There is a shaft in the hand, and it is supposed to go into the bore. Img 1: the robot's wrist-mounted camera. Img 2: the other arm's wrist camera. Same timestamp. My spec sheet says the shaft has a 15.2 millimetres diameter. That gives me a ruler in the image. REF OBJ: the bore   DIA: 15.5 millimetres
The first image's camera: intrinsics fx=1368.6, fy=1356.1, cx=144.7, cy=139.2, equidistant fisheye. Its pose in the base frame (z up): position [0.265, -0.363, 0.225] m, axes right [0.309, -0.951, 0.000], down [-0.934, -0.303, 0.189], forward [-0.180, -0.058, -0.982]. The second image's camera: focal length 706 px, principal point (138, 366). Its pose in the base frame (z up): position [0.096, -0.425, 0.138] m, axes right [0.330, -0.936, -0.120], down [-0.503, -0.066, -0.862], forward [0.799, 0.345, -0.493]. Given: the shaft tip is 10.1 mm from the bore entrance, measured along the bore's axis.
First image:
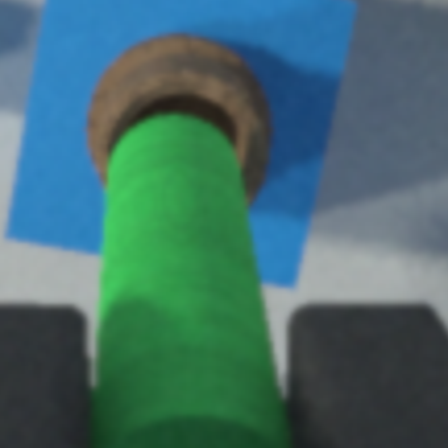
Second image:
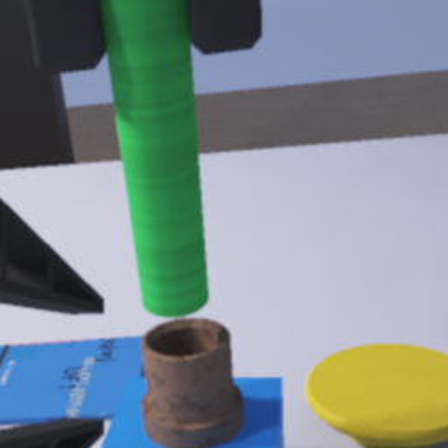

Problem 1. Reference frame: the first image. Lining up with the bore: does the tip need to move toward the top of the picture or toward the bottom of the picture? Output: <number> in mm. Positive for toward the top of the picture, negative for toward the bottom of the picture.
0
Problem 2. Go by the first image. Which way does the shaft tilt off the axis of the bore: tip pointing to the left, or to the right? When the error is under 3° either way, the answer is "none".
none
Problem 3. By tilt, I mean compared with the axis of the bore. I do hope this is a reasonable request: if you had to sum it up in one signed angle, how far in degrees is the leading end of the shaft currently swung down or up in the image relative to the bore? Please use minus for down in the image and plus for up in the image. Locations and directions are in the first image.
+7.9°
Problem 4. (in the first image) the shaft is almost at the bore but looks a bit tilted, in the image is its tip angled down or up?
its tip is angled up.
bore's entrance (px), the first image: (183, 156)
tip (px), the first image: (173, 178)
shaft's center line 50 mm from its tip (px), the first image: (186, 391)
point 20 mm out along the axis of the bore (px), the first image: (188, 193)
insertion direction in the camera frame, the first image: [0.00, -0.19, 0.98]
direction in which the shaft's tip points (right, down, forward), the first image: [0.00, -0.32, 0.95]
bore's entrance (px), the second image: (185, 336)
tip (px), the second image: (175, 298)
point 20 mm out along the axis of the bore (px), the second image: (177, 256)
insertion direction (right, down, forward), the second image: [0.12, 0.86, 0.49]
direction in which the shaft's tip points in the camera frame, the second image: [0.12, 0.79, 0.61]
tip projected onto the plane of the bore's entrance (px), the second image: (179, 338)
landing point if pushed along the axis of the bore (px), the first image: (172, 160)
